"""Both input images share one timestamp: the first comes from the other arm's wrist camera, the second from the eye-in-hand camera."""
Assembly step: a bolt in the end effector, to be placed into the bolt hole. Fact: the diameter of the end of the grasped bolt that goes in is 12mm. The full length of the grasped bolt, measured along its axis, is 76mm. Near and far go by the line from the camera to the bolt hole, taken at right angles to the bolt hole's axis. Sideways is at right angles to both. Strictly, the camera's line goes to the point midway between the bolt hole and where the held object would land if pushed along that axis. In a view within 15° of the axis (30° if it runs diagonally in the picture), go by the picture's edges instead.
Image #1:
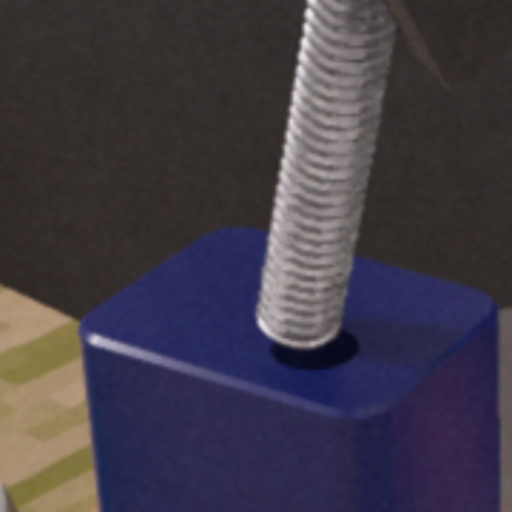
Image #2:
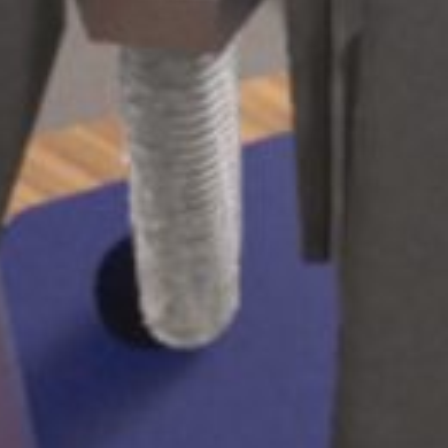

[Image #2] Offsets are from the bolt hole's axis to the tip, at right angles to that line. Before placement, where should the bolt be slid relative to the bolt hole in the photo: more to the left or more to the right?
It should be slid more to the left.
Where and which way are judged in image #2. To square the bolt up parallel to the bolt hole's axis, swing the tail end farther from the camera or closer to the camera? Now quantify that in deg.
Farther, 10 degrees
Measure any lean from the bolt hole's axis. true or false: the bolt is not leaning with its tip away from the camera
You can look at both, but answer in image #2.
false
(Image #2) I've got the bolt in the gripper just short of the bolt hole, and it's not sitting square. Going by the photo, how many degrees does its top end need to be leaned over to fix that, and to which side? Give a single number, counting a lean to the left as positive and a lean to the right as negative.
-14°
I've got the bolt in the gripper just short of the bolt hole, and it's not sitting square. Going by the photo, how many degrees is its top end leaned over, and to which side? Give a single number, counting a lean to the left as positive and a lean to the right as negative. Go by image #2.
14°
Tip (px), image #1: [297, 321]
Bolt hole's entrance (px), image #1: [315, 347]
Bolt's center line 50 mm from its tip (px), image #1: [347, 43]
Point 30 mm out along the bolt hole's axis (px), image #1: [305, 156]
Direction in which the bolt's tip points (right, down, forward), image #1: [-0.24, 0.71, 0.66]
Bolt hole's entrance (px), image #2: [144, 289]
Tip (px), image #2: [190, 293]
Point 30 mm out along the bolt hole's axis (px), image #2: [217, 162]
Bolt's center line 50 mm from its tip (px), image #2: [178, 58]
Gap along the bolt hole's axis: 0.0018 m
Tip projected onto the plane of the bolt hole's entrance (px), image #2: [186, 300]
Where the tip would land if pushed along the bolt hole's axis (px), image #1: [298, 332]
